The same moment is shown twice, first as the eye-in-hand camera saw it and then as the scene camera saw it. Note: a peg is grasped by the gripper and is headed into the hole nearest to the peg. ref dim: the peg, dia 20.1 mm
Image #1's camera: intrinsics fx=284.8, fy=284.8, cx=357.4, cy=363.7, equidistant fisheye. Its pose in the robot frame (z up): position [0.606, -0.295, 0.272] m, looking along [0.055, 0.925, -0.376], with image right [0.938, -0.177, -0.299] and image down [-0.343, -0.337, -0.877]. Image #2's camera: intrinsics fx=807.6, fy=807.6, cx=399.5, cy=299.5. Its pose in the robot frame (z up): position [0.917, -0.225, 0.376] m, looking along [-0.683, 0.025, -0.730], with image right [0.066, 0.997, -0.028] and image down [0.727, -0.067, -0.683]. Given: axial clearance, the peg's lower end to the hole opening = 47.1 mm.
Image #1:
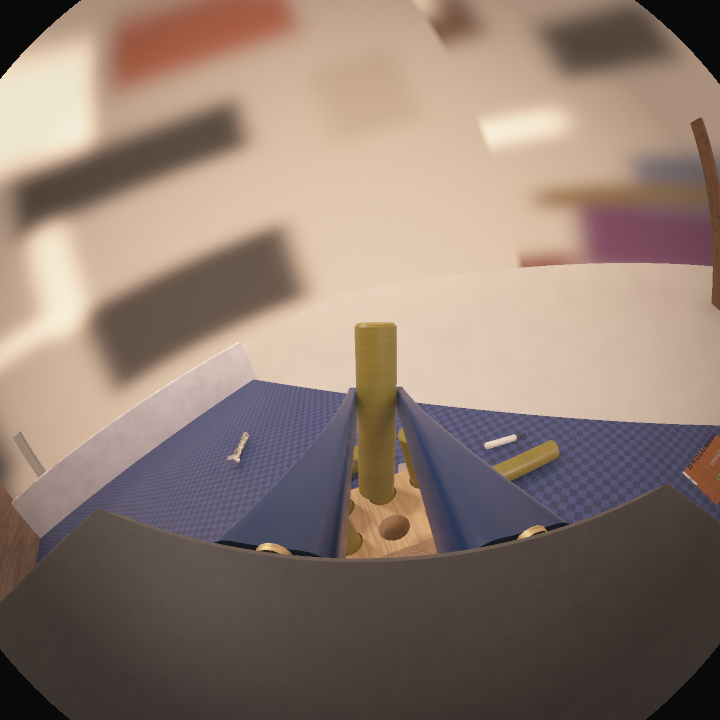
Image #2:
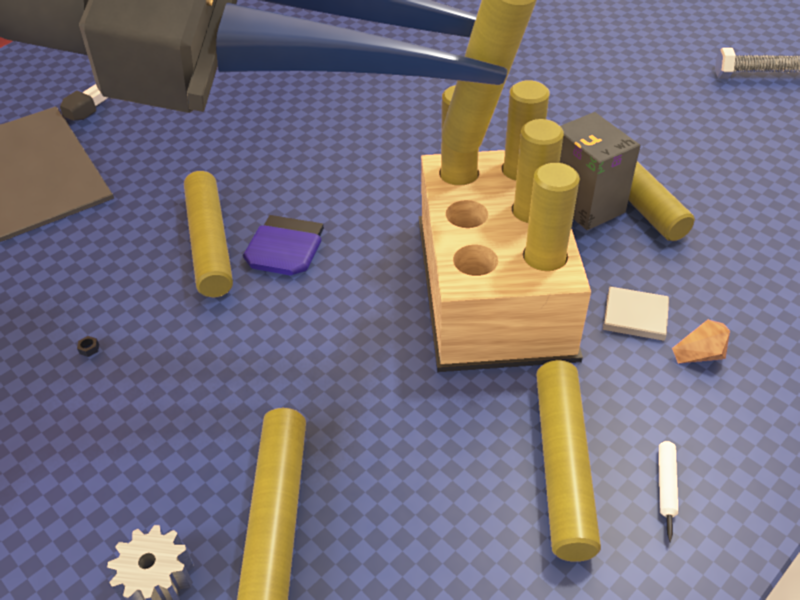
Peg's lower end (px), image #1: [376, 491]
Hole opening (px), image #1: [394, 527]
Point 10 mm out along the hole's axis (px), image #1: [391, 519]
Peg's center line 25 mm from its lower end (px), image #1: [376, 455]
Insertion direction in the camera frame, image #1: [0.30, 0.88, 0.38]
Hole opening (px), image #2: [466, 213]
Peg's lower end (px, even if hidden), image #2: [461, 137]
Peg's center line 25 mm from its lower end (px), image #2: [473, 103]
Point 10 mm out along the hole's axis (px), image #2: [467, 199]
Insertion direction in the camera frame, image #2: [0.03, 0.68, 0.73]
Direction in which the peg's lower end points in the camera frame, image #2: [-0.14, 0.43, 0.89]
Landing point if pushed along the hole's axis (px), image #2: [459, 212]
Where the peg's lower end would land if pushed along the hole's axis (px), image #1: [394, 532]
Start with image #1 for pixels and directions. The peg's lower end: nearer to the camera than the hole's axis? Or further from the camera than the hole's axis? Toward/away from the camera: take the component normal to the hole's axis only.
Nearer
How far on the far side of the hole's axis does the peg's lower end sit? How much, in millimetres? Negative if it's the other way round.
-4
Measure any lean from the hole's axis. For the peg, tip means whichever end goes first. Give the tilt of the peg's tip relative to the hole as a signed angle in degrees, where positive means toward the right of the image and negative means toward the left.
-18°
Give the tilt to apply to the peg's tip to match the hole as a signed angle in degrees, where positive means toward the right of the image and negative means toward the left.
+18°
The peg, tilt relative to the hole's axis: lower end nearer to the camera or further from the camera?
Nearer
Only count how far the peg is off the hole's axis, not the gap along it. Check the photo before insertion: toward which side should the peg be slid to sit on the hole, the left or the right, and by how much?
The right, 1 mm
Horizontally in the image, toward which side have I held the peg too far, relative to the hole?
The left.
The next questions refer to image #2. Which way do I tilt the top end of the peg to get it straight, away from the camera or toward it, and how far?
Away from the camera, 16 degrees
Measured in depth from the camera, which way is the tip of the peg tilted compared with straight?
Away from the camera
